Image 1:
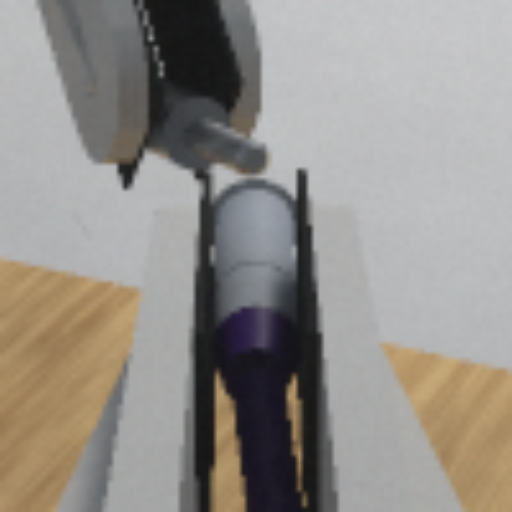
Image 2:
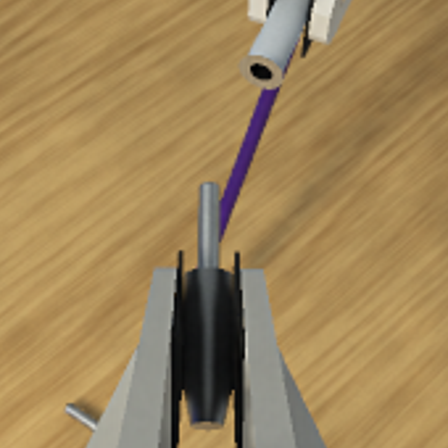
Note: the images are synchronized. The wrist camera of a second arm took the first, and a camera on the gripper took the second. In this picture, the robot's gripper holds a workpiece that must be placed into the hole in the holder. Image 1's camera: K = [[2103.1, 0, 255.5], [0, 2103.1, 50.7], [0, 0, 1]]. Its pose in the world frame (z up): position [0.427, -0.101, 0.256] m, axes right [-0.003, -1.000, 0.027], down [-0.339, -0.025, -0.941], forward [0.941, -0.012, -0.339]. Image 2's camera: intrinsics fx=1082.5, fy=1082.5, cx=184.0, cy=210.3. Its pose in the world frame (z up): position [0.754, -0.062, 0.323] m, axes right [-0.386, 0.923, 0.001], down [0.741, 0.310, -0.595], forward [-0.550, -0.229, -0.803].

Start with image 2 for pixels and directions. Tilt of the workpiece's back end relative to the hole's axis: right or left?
right
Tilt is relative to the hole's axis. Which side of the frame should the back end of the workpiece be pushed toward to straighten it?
Left
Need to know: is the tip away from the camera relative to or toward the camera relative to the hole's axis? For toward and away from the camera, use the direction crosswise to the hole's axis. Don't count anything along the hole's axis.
away
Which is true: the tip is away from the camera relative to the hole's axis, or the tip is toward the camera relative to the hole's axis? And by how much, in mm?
away, 3 mm
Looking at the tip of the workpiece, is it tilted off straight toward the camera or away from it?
Toward
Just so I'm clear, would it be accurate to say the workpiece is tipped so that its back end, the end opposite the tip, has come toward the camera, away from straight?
No
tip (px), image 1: [254, 160]
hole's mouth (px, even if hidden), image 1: [254, 224]
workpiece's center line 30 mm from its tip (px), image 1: [164, 118]
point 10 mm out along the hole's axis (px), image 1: [254, 188]
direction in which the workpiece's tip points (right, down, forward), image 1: [0.37, 0.12, -0.92]
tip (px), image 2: [209, 184]
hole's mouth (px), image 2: [261, 72]
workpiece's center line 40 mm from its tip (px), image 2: [207, 398]
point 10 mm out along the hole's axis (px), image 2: [242, 109]
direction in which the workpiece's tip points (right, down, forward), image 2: [0.02, -0.91, 0.42]
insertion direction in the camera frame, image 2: [0.38, -0.78, 0.50]
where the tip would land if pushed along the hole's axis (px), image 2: [260, 80]
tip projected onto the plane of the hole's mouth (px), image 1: [255, 249]
